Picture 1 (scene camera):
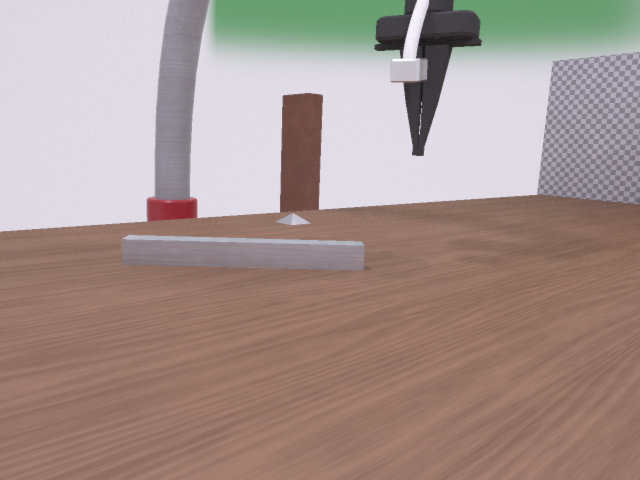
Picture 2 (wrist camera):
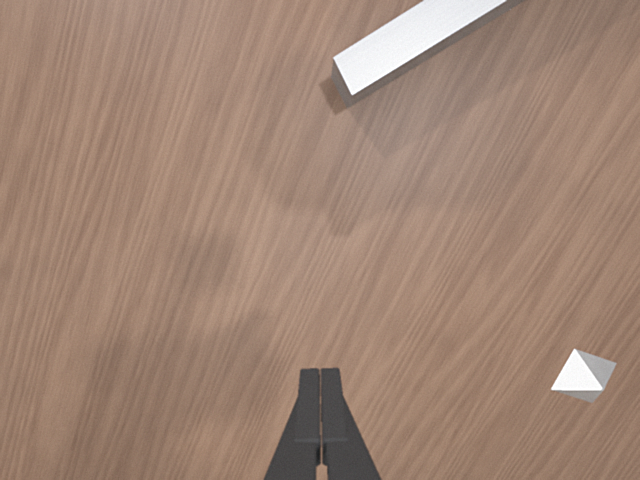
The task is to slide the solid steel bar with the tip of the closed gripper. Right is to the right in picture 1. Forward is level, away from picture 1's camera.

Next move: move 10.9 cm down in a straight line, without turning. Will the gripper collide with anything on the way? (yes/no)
no
